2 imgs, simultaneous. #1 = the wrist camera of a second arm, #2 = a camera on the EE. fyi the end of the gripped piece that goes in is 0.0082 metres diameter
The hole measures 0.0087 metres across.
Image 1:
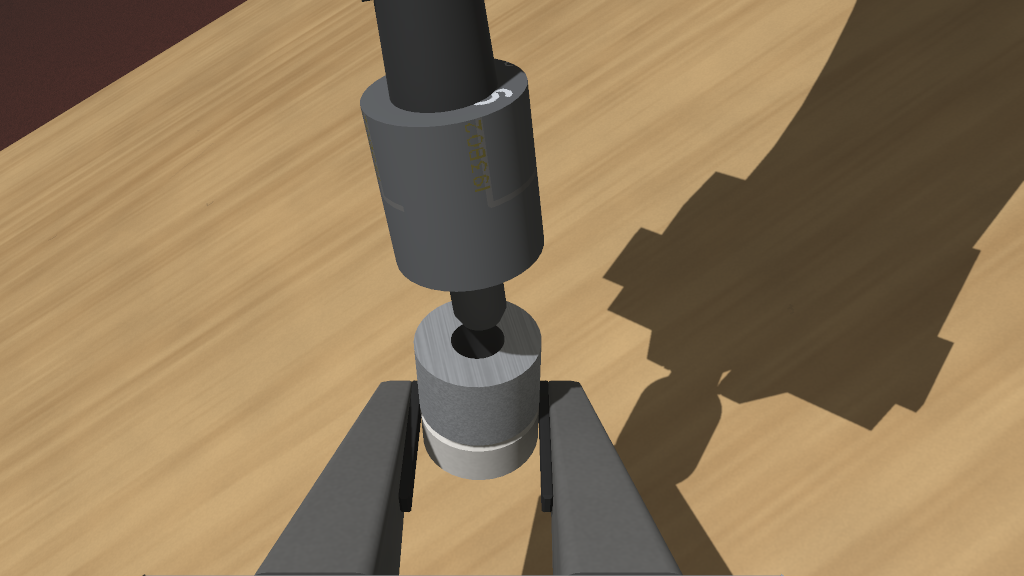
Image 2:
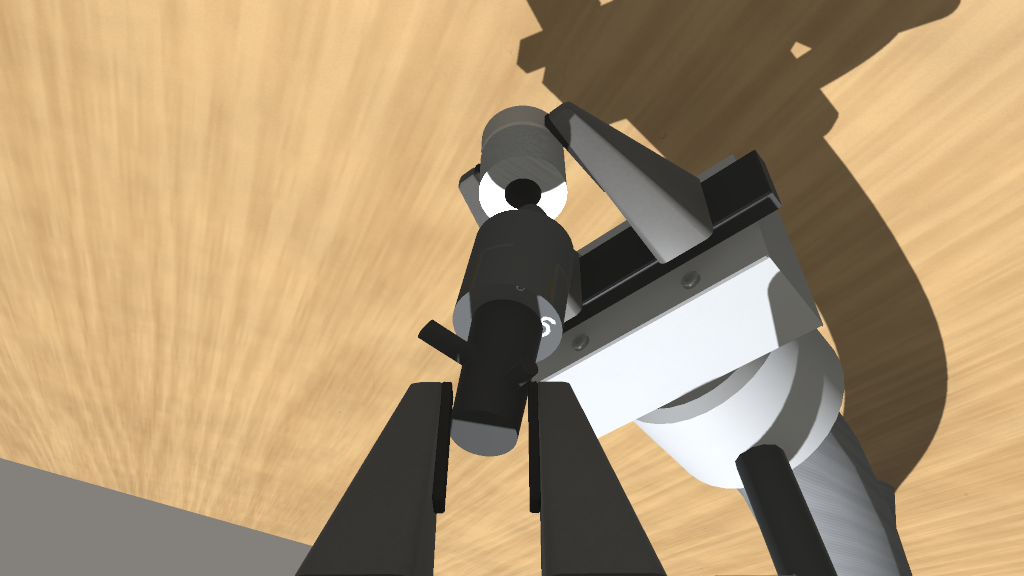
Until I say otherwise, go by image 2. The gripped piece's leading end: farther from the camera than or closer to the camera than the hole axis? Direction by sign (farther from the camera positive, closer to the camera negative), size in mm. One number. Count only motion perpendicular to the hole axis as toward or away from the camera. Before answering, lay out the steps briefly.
Image 2: tip at (532, 215), hole at (522, 194)
Image 1: tip at (481, 317), hole at (477, 339)
Let g be the gap along the axis, d the offset away from image 2's camera, and s the offset to the right in image 2
s ≈ 2.0 mm
In image 2 it looks 4.8 mm out along the axis: 0.56 g + 0.83 d - 0.01 s = 4.8
In image 1 it looks 3.3 mm out along the axis: 0.71 g - 0.53 d - 0.46 s = 3.3
Solving: g = 6.8 mm, d = 1.2 mm
Answer: +1.2

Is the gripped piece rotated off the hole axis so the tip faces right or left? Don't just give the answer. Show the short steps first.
Tip at (532, 215)
50 mm back along its center line: (496, 373)
If it were straight, that would be at (536, 374)
The difference has a component of 39.6 px left
At about 5.49 px/mm, that's 39.6 / 5.49 = 7.2 mm
Its tail end leans asin(7.2 / 50) = 8° that way, so its tip points right
Answer: right

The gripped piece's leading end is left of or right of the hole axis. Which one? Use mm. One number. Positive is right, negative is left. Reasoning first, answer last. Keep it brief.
Tip at (532, 215), hole at (522, 194)
Gap along the axis ≈ 6.8 mm
Pushed straight in, it lands at (531, 198)
Its miss has a component of 8.5 px right
Scale that way ≈ 4.3 px/mm
Offset = 8.5 / 4.3 = 2.0 mm
Answer: +2.0

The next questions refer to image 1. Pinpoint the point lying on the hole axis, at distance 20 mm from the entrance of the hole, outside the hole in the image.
(474, 241)

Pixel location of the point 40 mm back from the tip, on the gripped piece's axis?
(440, 69)

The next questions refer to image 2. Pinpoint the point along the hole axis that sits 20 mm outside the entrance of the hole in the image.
(523, 246)

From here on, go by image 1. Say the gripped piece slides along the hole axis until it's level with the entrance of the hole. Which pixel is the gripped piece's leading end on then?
(482, 348)
